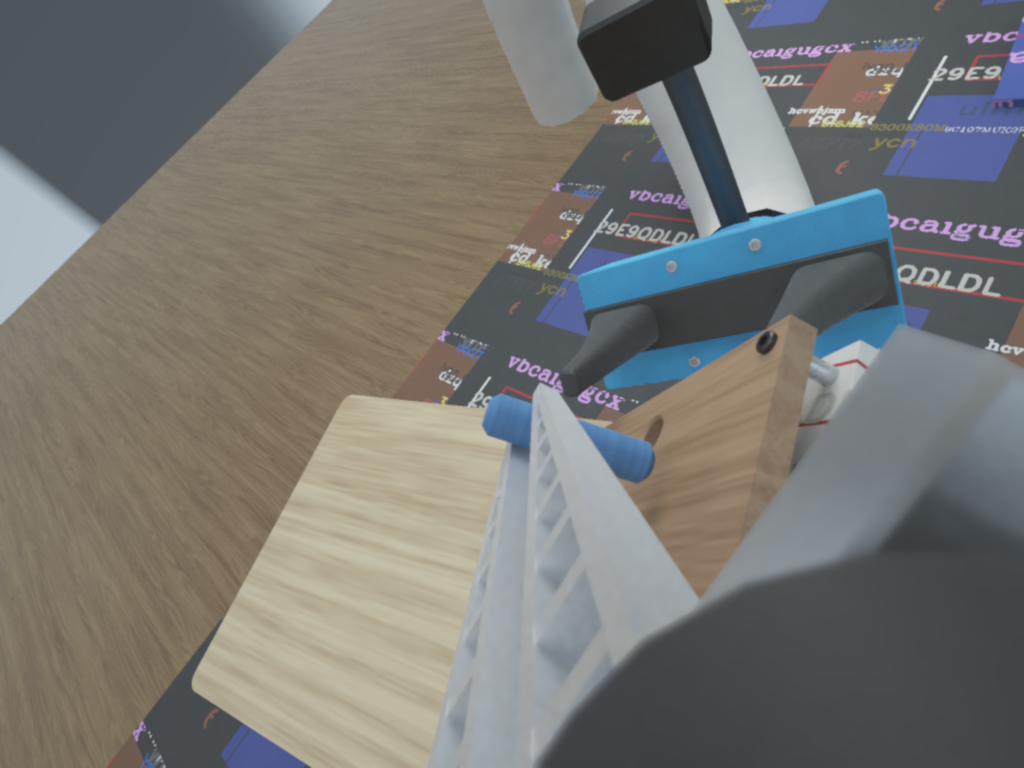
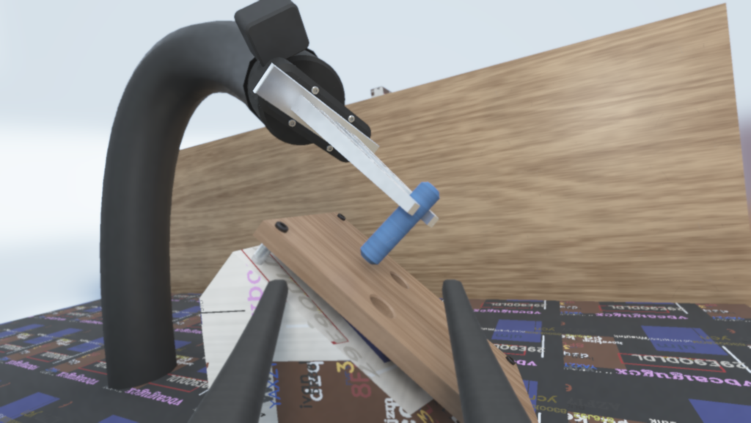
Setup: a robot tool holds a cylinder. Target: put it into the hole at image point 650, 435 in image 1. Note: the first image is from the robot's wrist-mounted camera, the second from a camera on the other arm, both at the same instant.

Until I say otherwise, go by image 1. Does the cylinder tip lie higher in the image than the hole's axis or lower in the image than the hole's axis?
Lower
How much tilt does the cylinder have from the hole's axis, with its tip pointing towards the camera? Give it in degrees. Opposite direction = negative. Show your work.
Tip at (649, 465)
30 mm back along its center line: (538, 429)
If it were straight, that would be at (544, 413)
The difference has a component of 0.1 px away from the camera
At about 0.74 px/mm, that's 0.1 / 0.74 = 0.1 mm
Its back end leans asin(0.1 / 30) = 0° that way
So: 0
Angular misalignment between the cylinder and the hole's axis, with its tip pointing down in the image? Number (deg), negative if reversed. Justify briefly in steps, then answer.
Tip at (649, 465)
30 mm back along its center line: (538, 429)
If it were straight, that would be at (544, 413)
The difference has a component of 17.2 px down in the image
At about 4.02 px/mm, that's 17.2 / 4.02 = 4.3 mm
Its back end leans asin(4.3 / 30) = 8° that way, so its tip points up in the image
So: -8
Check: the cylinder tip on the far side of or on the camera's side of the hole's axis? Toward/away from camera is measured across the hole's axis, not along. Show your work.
Image 1: tip at (649, 465), hole at (650, 435)
Image 2: tip at (366, 259), hole at (382, 306)
Let g be the gap along the axis, d the offset away from image 1's camera, and s the offset downward in image 1
s ≈ 7.5 mm
In image 1 it looks -3.0 mm out along the axis: 0.94 g + 0.35 d - 0.01 s = -3.0
In image 2 it looks -18.7 mm across the axis (right is positive): 0.93 d + 0.37 s = -18.7
Solving: g = 5.5 mm, d = -23.1 mm
So: Camera's side
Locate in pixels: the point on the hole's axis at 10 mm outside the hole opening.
(621, 420)
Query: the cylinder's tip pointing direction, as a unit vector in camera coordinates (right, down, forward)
[0.94, 0.31, 0.10]
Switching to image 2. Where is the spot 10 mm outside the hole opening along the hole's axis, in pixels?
(398, 287)
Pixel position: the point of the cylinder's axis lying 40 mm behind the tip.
(427, 193)
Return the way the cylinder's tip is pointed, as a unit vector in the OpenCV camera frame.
[-0.68, 0.73, 0.04]
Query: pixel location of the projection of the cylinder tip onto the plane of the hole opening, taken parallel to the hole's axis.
(359, 268)
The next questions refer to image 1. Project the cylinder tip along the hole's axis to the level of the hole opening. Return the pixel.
(667, 474)
